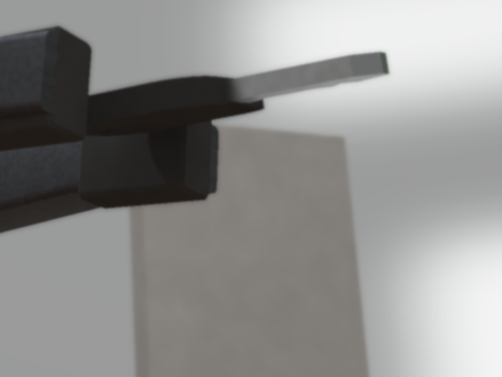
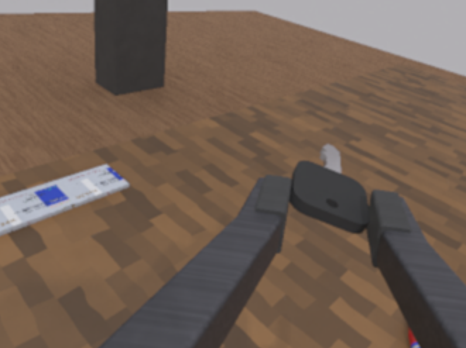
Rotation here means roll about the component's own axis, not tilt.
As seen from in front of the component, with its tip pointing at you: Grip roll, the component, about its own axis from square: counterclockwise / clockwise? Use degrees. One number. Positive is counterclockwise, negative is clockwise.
16
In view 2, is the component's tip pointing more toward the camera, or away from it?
away
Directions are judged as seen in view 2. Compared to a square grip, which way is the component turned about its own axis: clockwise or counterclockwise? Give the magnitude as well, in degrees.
clockwise, 16°
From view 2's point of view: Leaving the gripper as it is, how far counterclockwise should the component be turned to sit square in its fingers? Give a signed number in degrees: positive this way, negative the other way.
16
